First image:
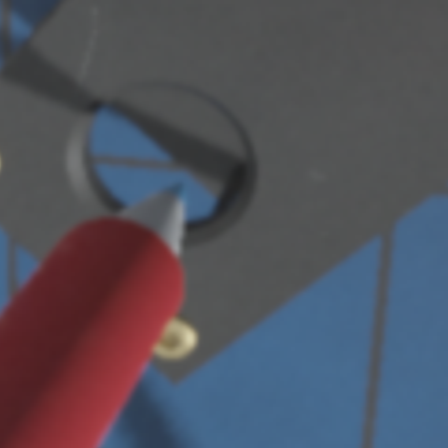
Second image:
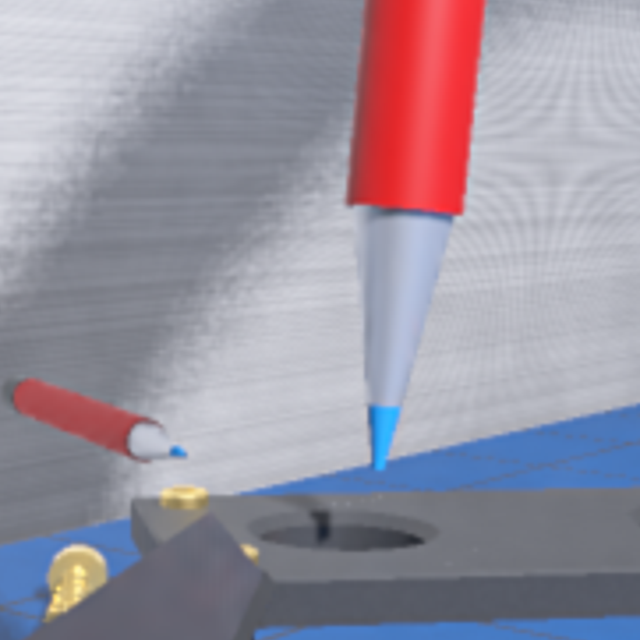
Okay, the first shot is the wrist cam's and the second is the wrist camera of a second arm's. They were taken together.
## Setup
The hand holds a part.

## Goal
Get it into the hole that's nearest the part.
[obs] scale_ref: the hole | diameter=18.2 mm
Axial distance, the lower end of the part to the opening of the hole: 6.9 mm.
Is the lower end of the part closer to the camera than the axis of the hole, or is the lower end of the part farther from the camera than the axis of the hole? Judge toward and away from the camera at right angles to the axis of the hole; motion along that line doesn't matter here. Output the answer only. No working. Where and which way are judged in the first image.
closer
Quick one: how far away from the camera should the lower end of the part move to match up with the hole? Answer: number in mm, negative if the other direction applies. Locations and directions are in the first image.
2.5
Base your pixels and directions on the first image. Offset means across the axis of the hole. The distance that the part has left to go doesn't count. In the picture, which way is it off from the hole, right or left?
right
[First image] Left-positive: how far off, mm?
-3.0 mm
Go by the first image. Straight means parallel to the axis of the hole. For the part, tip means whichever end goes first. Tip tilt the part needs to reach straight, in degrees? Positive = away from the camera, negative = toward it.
-6°
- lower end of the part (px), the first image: [179, 187]
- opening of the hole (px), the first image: [159, 166]
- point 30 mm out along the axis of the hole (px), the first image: [83, 289]
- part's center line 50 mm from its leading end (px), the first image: [45, 378]
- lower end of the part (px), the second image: [378, 469]
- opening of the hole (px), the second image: [341, 529]
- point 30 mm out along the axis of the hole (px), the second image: [348, 249]
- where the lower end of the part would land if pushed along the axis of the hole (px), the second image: [376, 533]
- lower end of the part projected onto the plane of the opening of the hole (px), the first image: [194, 161]
